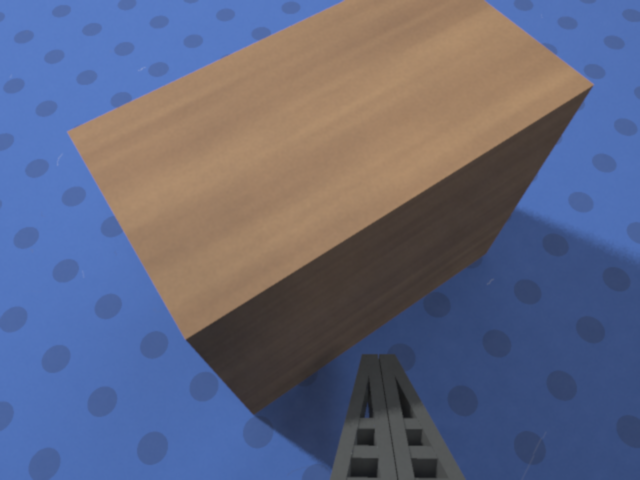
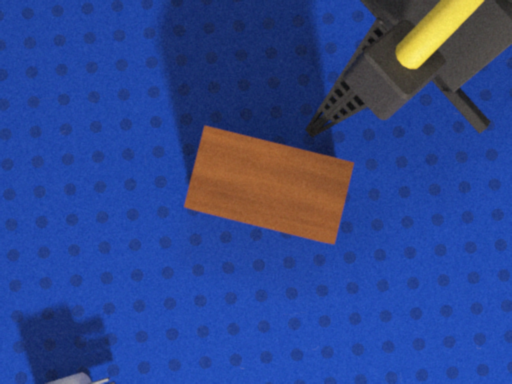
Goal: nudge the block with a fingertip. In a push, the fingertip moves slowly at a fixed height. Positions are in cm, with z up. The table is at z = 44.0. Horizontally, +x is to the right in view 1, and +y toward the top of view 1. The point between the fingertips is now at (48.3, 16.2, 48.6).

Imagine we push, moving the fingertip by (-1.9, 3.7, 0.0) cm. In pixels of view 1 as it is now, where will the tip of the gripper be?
(288, 214)

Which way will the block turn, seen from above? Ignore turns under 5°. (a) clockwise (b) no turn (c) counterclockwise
a

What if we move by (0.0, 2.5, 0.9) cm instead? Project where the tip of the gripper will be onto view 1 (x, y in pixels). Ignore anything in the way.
(374, 239)

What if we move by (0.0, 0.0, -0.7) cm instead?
(375, 375)

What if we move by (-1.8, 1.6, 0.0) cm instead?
(294, 293)

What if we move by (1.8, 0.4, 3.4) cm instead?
(521, 281)

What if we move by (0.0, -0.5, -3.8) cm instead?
(366, 417)

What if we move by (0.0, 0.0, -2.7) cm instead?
(368, 391)
